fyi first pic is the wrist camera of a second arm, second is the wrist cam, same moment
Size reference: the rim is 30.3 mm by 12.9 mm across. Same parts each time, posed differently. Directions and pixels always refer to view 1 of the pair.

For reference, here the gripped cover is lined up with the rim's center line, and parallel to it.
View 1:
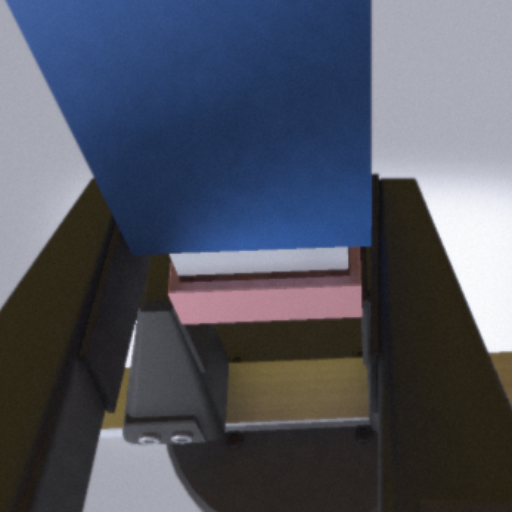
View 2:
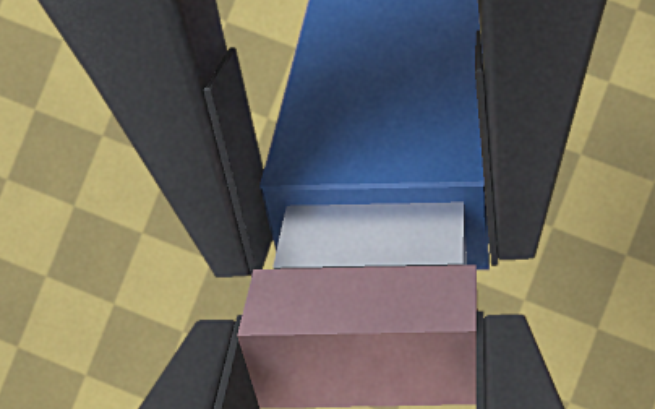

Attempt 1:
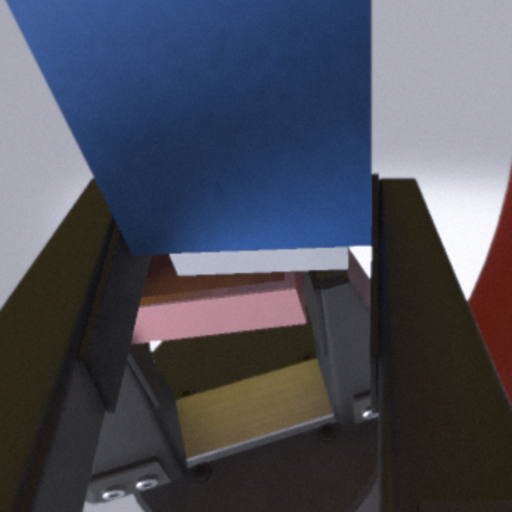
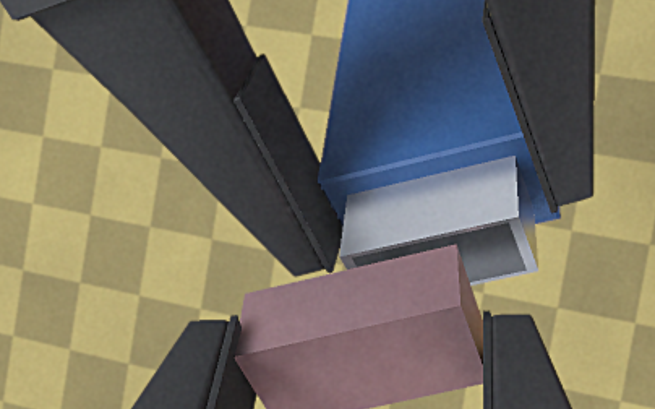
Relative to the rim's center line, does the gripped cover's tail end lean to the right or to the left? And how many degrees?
right, 3.2°
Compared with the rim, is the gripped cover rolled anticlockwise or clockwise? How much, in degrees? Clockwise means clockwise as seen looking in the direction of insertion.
clockwise, 2.9°
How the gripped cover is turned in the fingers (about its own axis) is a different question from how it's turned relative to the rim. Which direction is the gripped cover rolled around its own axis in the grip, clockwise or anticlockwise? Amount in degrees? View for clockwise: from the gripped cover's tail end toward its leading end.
anticlockwise, 12.4°
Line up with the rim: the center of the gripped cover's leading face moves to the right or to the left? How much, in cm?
right, 1.18 cm
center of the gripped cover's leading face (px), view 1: (202, 259)
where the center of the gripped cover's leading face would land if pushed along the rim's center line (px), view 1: (196, 243)
